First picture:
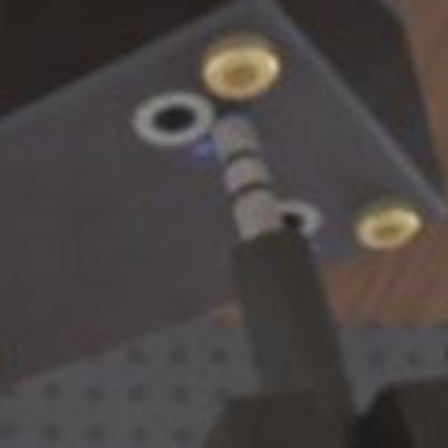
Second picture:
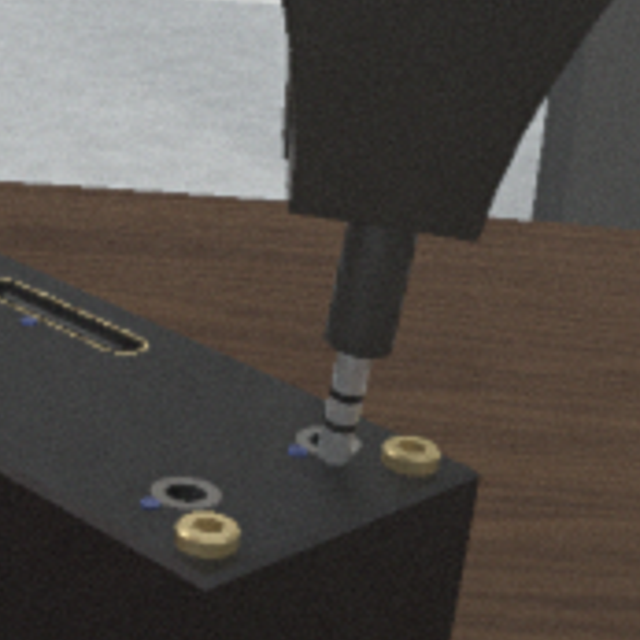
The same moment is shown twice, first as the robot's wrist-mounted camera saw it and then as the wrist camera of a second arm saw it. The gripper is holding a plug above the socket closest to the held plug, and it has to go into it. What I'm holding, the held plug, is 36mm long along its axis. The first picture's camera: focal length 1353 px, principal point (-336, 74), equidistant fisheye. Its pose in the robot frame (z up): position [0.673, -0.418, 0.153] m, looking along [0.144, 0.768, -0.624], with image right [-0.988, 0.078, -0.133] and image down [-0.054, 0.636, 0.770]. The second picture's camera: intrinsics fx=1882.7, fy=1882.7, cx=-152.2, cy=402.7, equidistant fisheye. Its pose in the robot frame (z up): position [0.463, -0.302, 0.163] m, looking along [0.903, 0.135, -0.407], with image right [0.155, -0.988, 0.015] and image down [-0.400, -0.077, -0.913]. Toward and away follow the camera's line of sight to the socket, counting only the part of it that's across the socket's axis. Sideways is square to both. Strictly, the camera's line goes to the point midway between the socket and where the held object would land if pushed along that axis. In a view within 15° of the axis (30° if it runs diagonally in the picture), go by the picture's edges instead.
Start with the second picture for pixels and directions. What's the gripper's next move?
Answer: Tilt the plug's tail end 4.6° to the left and 6.1° further from the camera, pivoting on its tip. Shift the plug 0.7 mm to the left and 5.0 mm further from the camera. Then push it straight in.
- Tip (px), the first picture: (229, 125)
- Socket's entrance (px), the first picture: (174, 119)
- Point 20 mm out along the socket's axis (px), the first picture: (195, 320)
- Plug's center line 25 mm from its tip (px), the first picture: (302, 370)
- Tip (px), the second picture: (331, 459)
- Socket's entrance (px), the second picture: (327, 441)
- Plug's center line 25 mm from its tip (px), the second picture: (379, 243)
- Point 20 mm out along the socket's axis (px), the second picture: (349, 263)
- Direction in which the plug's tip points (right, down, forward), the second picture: [-0.06, 0.85, 0.52]
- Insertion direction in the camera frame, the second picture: [-0.02, 0.91, 0.41]
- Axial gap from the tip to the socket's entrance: 0.3 mm
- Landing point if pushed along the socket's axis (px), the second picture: (331, 462)
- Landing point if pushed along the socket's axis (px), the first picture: (229, 122)

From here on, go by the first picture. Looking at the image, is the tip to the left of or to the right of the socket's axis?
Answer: Right

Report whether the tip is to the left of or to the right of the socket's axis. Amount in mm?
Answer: Right, 4.8 mm
